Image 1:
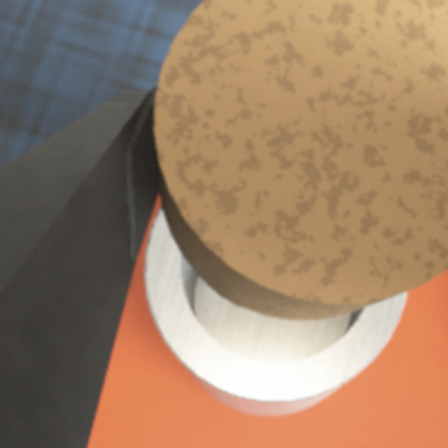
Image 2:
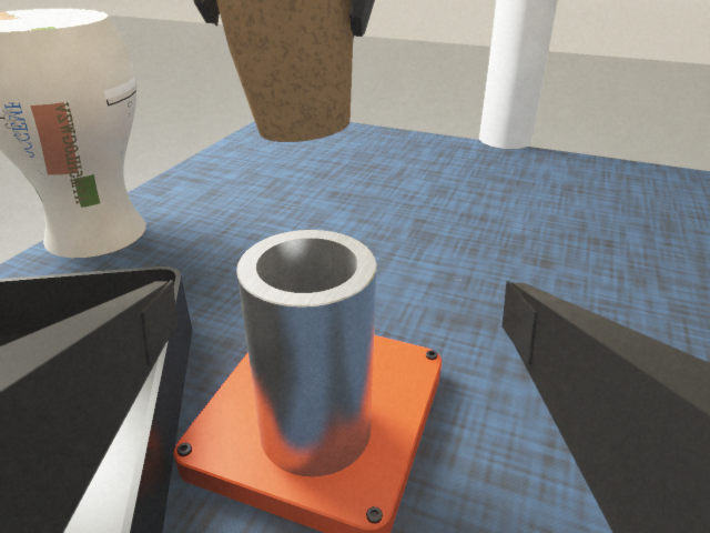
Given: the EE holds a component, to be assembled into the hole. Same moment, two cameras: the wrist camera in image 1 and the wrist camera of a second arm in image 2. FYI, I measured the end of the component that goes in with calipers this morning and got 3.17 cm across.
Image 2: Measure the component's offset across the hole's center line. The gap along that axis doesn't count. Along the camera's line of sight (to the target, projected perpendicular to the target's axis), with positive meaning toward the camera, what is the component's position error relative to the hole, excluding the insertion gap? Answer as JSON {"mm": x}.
{"mm": -0.6}
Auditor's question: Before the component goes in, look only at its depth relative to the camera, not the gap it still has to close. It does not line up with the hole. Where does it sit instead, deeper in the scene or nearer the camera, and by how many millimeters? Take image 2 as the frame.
Deeper in the scene, 0.6 mm
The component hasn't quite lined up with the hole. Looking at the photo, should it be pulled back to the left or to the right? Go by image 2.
It should be pulled back to the left.
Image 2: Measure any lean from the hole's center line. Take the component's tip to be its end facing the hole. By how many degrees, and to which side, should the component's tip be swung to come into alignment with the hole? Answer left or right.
6 degrees, left
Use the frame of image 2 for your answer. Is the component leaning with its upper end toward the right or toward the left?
Its upper end is leaning toward the left.
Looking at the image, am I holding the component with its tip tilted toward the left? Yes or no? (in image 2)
No
